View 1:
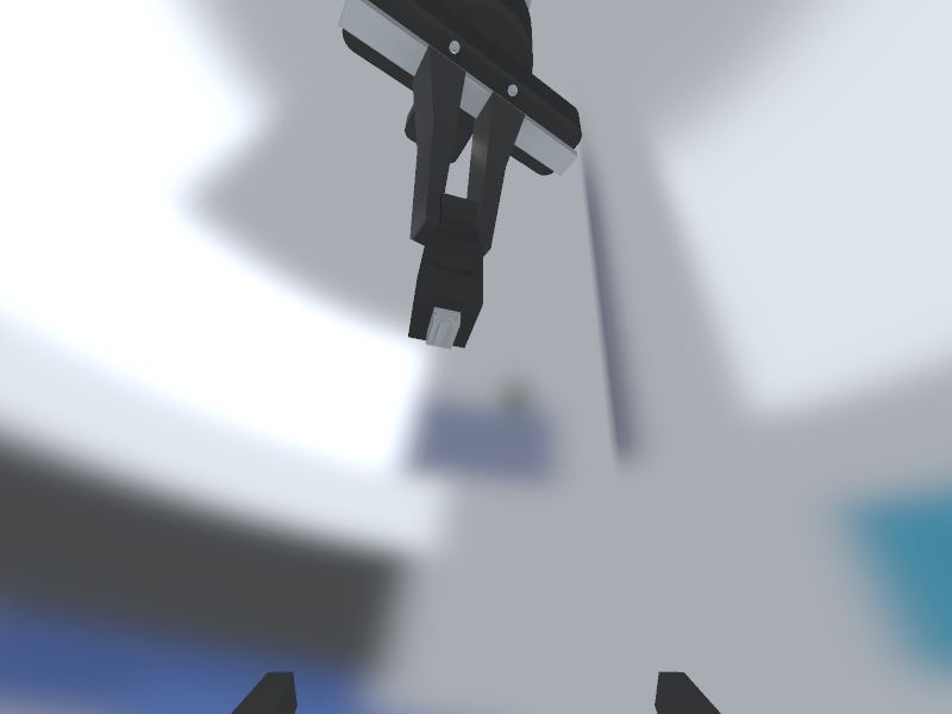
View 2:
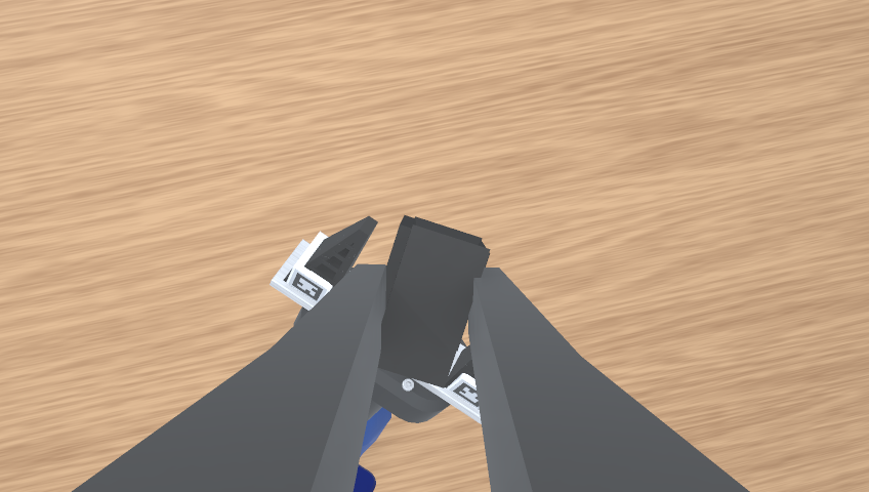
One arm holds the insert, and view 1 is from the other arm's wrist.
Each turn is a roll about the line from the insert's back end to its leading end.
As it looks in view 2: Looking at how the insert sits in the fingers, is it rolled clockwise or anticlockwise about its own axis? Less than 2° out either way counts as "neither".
Clockwise
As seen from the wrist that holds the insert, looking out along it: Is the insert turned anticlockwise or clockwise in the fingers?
Clockwise
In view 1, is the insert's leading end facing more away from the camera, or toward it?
Toward
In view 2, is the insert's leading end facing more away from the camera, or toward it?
Away
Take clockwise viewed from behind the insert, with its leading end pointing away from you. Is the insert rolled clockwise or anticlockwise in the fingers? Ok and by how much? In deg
16.3° clockwise
